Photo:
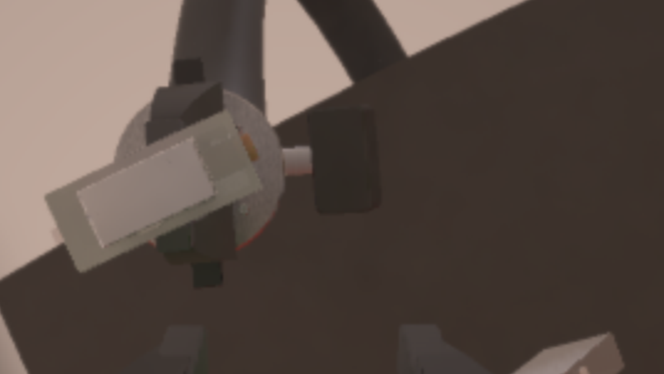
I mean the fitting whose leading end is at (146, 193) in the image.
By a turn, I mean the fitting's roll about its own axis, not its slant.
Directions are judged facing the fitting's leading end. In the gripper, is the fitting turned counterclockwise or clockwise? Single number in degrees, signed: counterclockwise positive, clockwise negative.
+19
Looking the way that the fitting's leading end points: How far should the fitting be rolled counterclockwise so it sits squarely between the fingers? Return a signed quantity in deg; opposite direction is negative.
+19
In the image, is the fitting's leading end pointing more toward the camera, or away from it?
toward
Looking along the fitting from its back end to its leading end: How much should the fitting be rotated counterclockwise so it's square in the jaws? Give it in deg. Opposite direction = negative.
+19
